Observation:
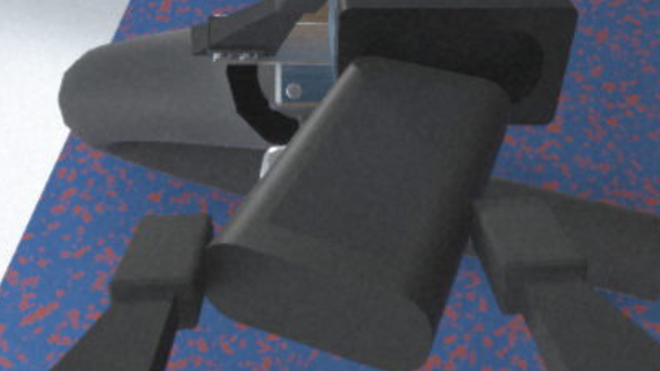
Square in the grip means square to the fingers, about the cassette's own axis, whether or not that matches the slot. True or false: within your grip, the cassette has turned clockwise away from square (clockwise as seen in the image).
True
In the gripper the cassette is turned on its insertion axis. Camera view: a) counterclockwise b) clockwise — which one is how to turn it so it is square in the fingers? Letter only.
a
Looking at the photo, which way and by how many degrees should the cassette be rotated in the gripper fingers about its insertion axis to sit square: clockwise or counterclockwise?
counterclockwise, 5°
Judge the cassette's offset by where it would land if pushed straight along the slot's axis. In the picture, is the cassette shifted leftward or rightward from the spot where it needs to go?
It's shifted leftward.
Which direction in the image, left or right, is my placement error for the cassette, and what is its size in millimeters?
Left, 6.1 mm
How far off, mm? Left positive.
6.1 mm
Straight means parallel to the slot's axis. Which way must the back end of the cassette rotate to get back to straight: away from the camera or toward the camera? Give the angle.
Away from the camera, 12°
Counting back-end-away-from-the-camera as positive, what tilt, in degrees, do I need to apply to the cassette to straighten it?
12 degrees
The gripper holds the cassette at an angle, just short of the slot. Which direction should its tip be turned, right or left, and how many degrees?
Left, 20 degrees
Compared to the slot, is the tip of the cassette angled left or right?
Right.
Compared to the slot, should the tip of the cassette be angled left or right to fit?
Left.
